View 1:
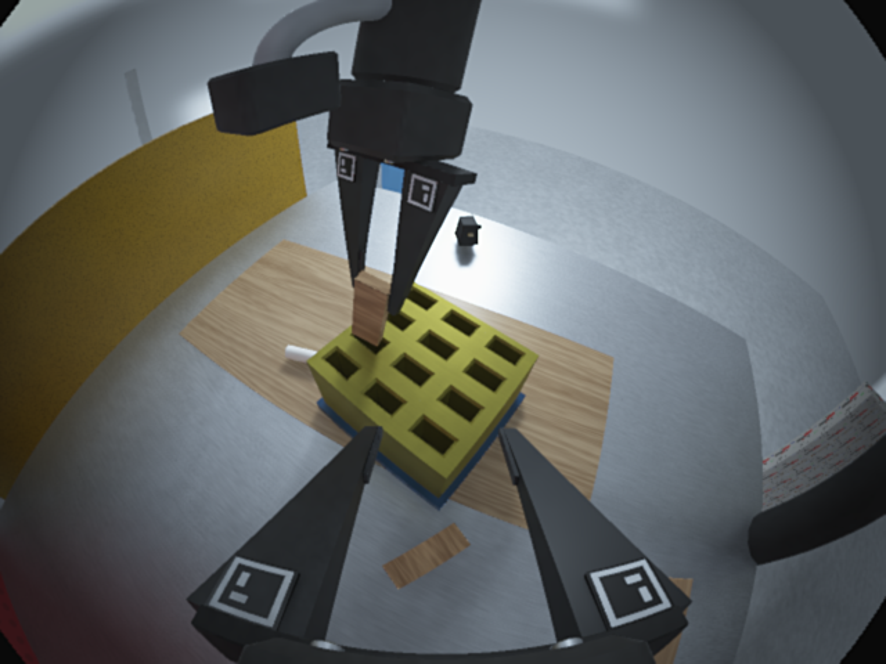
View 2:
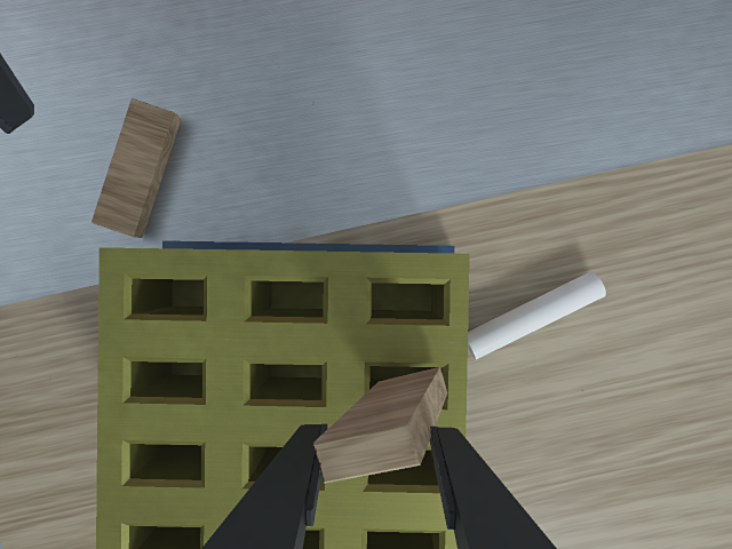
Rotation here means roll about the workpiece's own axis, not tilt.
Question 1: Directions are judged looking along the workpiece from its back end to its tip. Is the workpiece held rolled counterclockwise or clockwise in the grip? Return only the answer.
counterclockwise

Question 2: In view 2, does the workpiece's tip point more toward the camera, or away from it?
away

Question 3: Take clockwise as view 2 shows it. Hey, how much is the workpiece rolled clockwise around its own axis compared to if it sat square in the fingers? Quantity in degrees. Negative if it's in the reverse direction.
-17

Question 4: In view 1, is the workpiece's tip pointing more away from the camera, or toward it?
away
